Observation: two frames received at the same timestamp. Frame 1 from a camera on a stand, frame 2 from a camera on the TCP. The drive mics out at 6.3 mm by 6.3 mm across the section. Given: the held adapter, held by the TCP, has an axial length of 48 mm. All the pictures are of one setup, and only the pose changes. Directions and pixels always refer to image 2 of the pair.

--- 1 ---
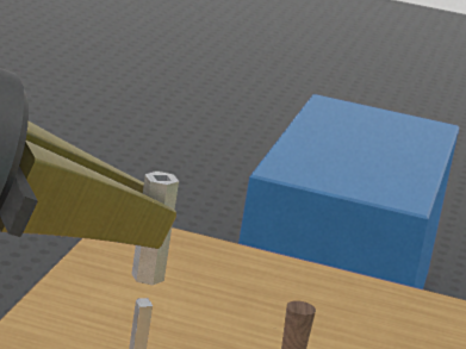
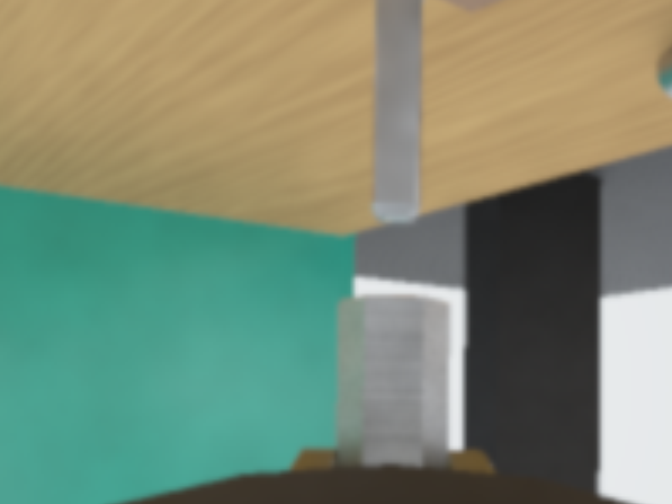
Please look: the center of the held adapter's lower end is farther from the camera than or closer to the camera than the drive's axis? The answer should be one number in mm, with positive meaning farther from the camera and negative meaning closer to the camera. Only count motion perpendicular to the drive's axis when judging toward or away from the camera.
0
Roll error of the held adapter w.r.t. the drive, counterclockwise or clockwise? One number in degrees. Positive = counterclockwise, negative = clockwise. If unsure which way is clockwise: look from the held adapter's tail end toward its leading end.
0
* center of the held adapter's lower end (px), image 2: (394, 301)

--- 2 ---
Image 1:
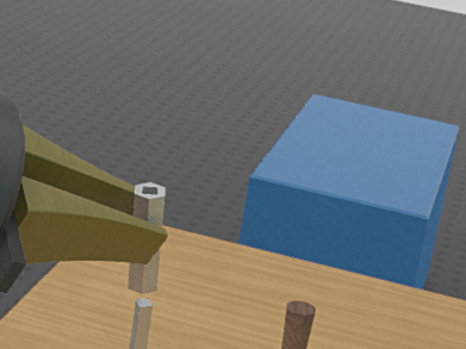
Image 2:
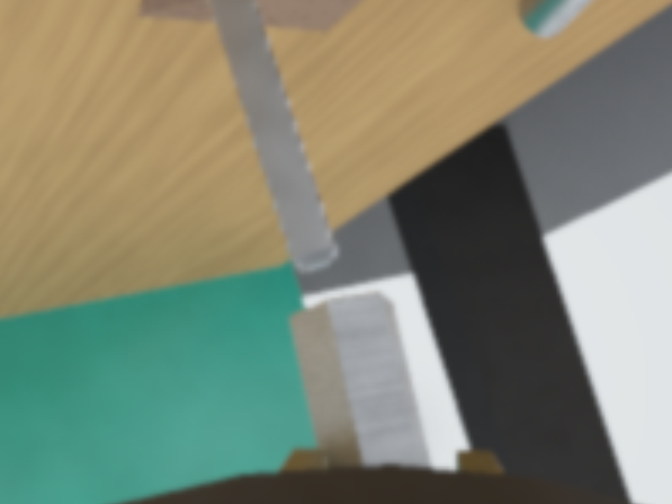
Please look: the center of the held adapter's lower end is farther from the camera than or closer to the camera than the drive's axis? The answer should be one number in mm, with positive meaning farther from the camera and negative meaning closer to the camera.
-1
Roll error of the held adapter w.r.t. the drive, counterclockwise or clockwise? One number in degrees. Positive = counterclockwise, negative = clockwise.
-19
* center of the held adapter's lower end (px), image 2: (341, 307)

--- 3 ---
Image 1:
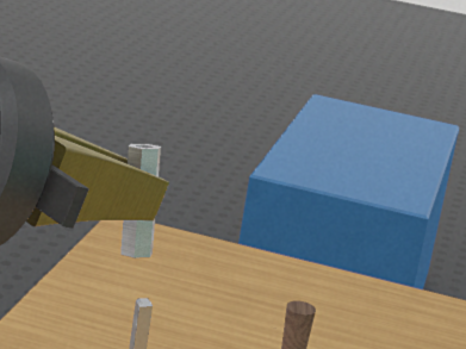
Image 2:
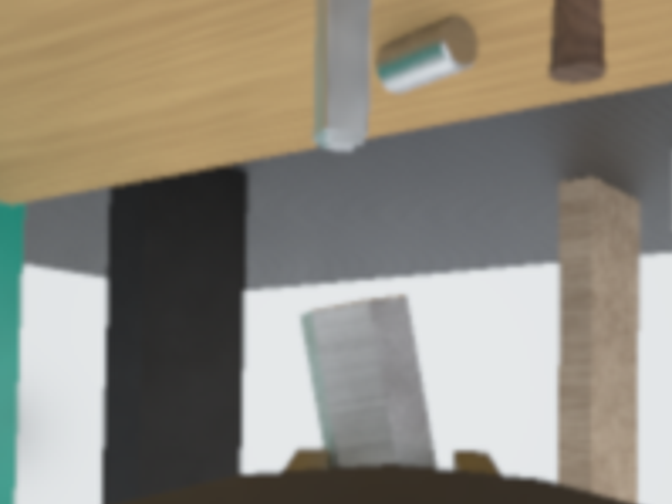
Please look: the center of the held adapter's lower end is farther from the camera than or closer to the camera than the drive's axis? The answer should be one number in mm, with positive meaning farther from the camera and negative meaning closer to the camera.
-6
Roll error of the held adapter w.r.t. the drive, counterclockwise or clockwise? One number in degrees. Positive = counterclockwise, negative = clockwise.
34
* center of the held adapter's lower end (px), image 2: (352, 304)

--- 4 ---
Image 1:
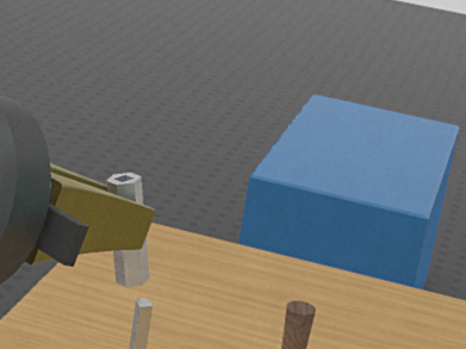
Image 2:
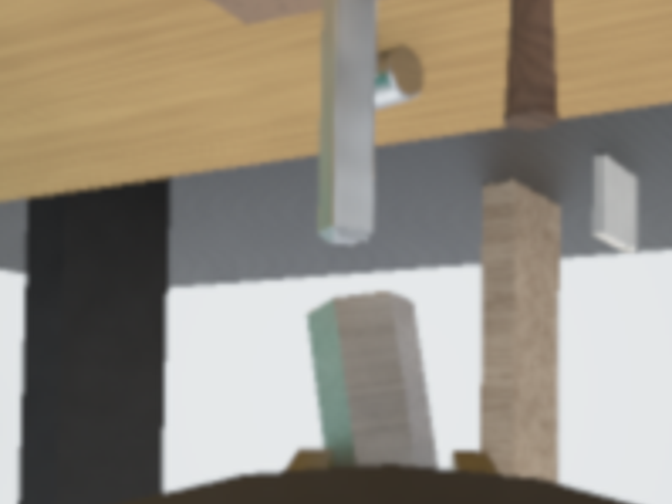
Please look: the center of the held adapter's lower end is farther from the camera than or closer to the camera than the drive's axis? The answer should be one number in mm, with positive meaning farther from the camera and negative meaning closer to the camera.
-7
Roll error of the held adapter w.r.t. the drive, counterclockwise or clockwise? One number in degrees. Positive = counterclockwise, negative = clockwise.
20
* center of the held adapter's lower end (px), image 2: (359, 305)

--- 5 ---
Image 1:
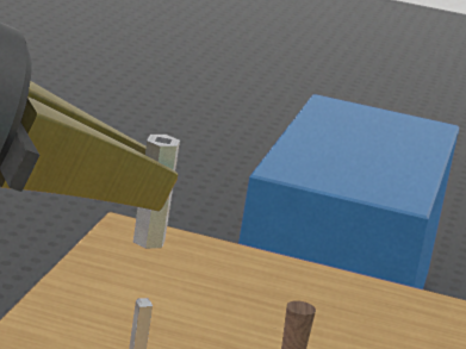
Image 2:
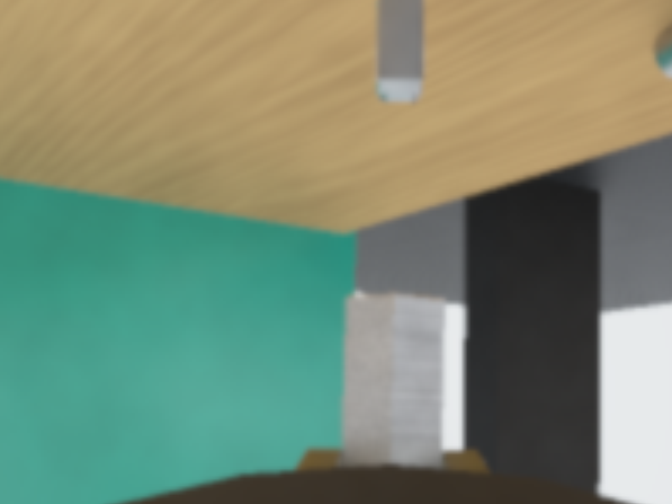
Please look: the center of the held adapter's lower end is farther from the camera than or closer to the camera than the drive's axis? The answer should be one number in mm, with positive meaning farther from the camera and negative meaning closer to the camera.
-2
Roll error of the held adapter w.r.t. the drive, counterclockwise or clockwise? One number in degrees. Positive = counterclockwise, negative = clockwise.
-28
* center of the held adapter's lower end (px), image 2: (396, 301)
